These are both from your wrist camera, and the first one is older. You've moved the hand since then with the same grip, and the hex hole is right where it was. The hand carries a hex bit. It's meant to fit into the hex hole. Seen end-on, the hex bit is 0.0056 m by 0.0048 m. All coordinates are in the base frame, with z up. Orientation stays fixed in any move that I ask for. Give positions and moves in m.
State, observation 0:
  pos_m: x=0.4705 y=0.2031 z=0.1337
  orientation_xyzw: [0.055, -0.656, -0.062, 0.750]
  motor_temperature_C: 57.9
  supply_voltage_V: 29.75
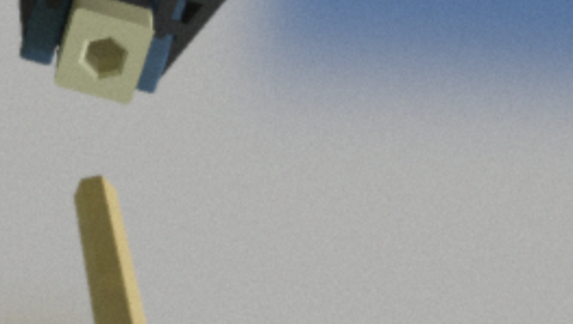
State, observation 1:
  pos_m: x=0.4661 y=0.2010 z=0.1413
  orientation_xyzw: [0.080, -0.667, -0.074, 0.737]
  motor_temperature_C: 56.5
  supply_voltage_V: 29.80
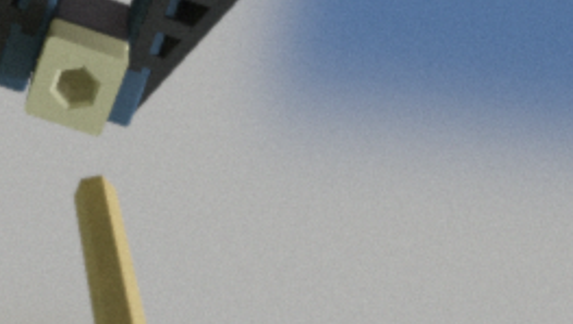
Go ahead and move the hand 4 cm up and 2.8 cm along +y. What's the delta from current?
x=0.0000 y=0.0280 z=0.0400
